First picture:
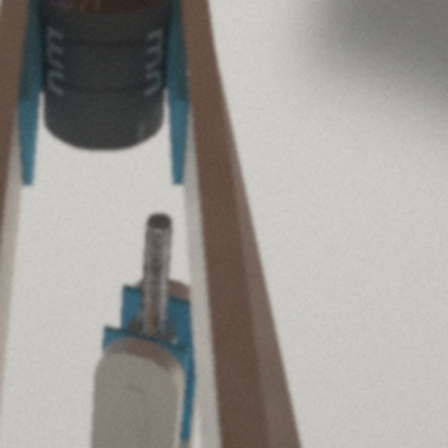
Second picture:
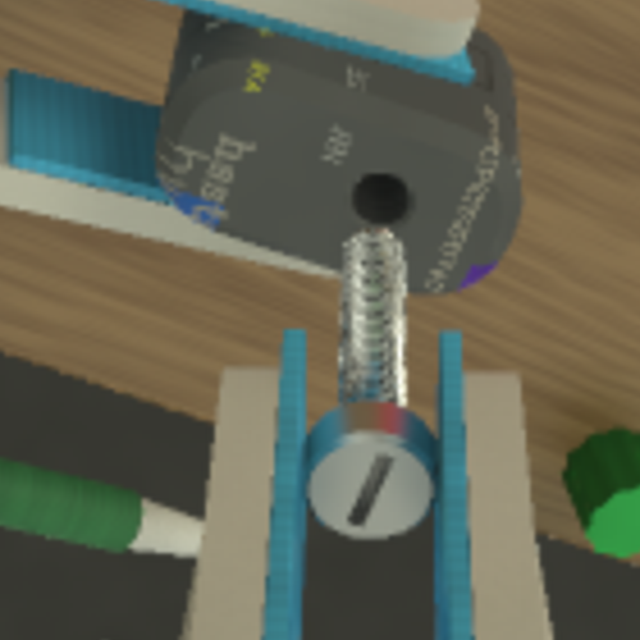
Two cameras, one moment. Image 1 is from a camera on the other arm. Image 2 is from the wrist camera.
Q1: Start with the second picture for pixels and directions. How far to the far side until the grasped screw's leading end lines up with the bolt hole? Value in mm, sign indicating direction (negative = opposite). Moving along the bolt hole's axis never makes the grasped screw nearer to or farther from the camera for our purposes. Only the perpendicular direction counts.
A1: 10
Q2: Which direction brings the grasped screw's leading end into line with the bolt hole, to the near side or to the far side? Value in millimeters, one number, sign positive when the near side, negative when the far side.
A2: -10
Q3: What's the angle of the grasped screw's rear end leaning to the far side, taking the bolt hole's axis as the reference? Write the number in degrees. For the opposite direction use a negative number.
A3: 1.5
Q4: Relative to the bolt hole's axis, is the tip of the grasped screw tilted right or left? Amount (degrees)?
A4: Left, 0.7°
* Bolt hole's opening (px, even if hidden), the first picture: [106, 81]
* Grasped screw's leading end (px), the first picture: [159, 221]
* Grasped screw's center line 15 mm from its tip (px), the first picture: [155, 283]
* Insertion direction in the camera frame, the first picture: [0.06, -0.89, -0.46]
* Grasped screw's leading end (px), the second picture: [373, 253]
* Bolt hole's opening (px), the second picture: [380, 201]
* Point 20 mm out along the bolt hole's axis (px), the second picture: [376, 317]
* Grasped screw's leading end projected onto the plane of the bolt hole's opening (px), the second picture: [379, 100]
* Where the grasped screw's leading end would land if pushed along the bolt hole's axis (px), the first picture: [165, 94]
